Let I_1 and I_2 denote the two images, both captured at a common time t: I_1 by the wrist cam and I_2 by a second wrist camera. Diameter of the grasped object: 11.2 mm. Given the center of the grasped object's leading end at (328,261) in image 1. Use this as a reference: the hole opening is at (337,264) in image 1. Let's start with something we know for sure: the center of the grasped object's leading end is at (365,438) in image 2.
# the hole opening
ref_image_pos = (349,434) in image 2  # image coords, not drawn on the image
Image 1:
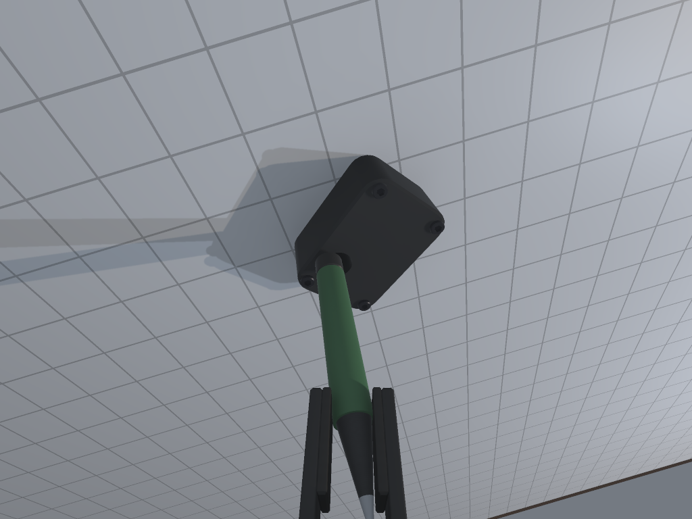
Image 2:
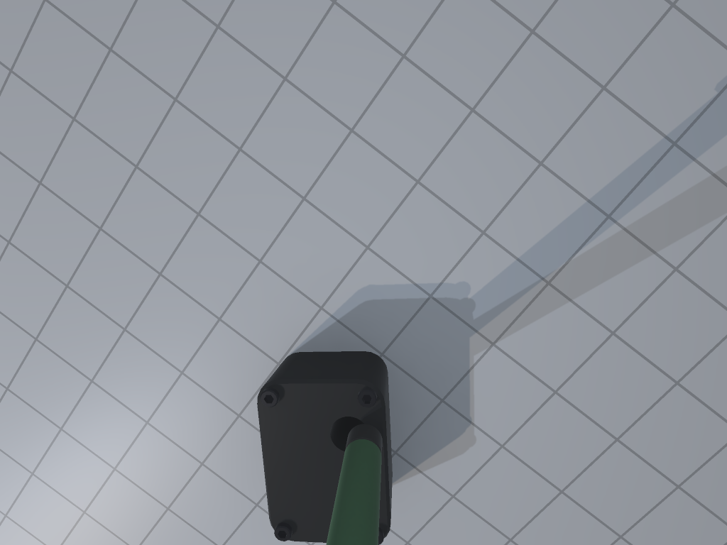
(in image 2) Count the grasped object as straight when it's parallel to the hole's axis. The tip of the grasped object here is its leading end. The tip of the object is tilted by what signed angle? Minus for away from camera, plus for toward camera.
-2°
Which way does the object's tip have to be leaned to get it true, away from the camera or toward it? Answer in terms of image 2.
Toward
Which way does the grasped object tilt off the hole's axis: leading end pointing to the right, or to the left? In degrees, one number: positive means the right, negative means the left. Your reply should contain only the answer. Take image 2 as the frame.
-1
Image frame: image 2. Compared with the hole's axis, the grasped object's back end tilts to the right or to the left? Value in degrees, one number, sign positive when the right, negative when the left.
1
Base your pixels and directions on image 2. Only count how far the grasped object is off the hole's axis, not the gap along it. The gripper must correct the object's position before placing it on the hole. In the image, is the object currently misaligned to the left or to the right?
To the right
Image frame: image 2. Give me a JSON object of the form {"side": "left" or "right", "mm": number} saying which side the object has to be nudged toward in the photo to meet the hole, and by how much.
{"side": "left", "mm": 5}
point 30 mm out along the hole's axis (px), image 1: (350,315)
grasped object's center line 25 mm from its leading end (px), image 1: (335,303)
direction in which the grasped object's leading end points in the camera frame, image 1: [-0.14, -0.61, 0.78]
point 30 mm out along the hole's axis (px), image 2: (332,506)
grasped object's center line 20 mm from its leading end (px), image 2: (359,481)
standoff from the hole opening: 1 mm
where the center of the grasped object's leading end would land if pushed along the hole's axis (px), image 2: (365,435)
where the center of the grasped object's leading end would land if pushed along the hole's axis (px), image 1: (327,259)
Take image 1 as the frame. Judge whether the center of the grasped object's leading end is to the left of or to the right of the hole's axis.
left
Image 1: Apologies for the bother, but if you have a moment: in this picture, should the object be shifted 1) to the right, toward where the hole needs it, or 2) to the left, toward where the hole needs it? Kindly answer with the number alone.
1
